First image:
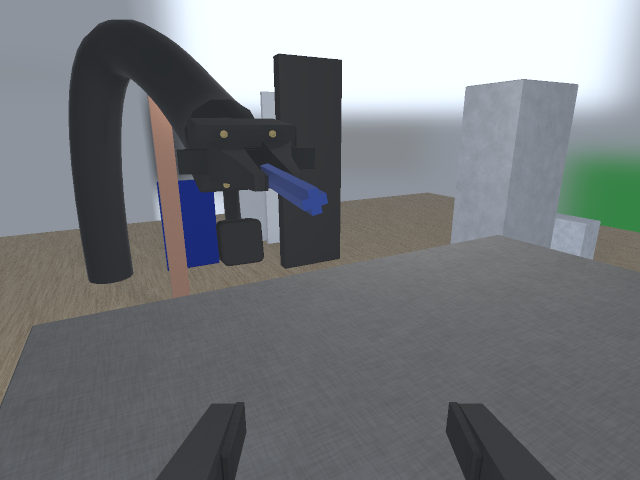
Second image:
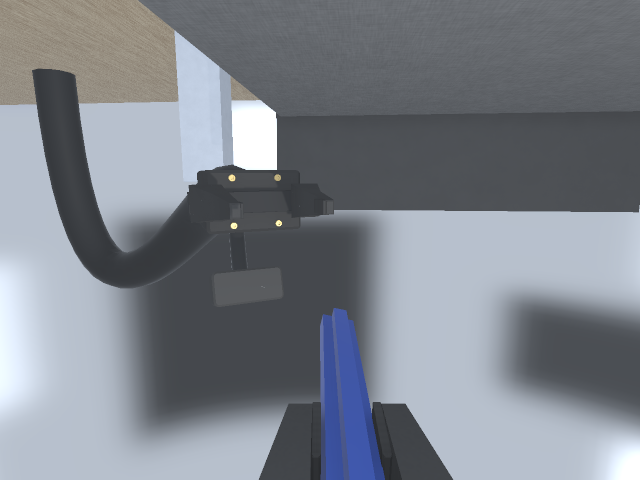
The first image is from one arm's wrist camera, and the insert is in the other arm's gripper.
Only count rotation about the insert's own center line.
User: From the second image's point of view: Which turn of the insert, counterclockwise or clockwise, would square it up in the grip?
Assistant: counterclockwise
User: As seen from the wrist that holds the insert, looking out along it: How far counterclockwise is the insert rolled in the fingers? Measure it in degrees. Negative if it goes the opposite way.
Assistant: -13
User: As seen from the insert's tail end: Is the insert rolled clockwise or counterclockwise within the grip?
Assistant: clockwise
